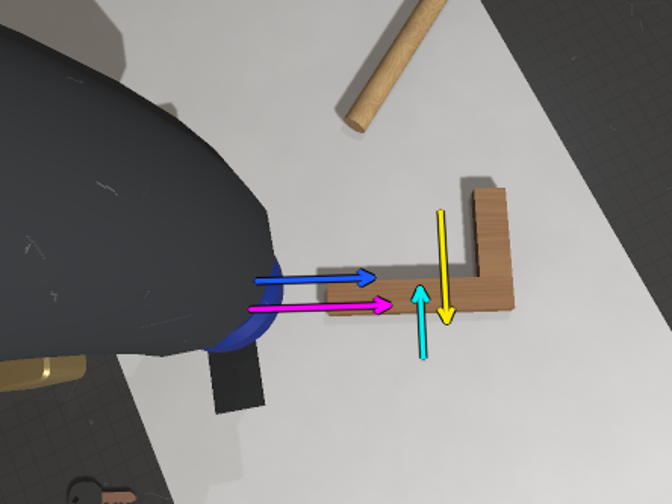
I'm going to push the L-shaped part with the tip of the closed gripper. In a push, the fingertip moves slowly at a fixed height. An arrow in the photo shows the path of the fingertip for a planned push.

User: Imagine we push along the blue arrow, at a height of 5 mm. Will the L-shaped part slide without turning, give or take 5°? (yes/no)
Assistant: yes

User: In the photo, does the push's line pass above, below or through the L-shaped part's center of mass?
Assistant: Through it

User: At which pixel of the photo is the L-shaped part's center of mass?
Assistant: [444, 275]

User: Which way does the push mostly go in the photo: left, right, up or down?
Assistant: right
